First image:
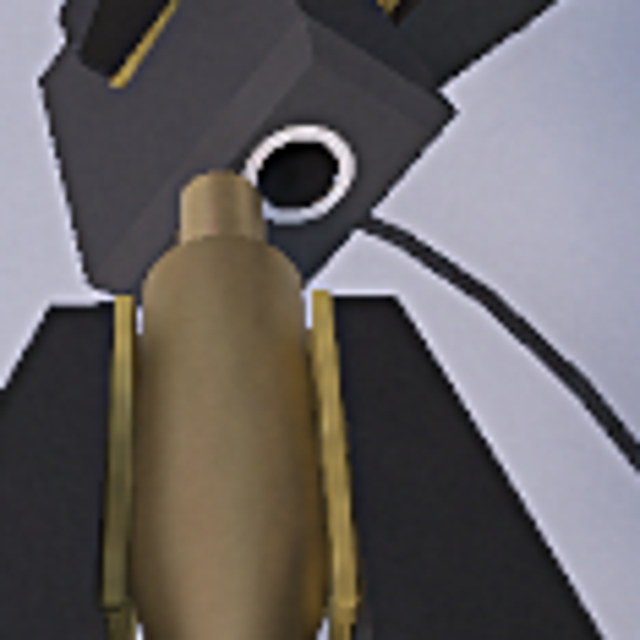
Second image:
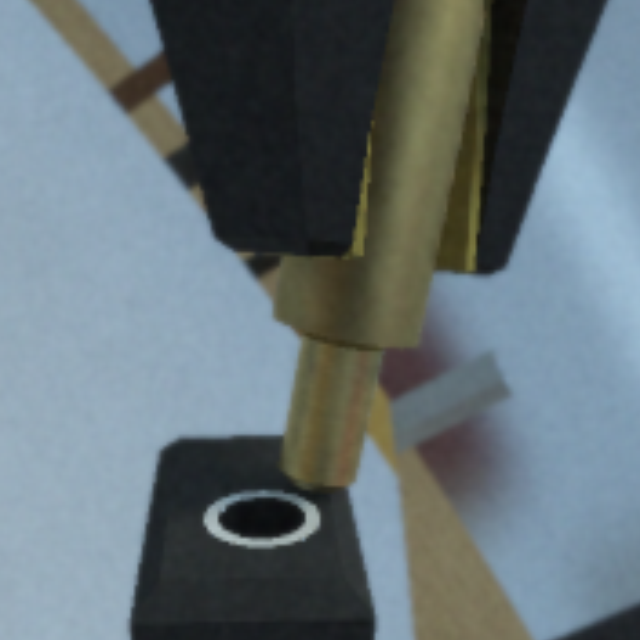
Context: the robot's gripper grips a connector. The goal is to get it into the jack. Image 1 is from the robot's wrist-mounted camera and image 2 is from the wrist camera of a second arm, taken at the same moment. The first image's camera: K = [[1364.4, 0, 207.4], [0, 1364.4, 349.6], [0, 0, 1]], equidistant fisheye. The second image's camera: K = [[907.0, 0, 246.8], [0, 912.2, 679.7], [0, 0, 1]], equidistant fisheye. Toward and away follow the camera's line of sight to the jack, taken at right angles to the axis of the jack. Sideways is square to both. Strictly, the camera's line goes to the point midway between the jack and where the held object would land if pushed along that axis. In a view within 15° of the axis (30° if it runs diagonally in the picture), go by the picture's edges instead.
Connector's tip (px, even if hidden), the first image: [221, 199]
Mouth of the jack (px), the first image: [298, 175]
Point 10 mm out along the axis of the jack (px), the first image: [341, 262]
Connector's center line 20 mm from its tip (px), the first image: [225, 401]
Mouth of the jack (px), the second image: [262, 517]
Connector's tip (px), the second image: [315, 482]
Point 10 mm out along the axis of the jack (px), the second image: [259, 374]
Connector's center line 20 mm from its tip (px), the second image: [370, 195]
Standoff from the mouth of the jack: 1 mm
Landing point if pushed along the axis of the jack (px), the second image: [315, 489]
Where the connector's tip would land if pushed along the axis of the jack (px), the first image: [219, 195]

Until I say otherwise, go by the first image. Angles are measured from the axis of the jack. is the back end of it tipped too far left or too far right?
left

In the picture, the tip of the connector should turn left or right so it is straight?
left

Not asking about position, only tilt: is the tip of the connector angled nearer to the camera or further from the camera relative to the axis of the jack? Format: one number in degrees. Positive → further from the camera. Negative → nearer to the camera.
5.1

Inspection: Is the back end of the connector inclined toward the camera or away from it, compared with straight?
The back end is inclined 5.1° toward the camera.
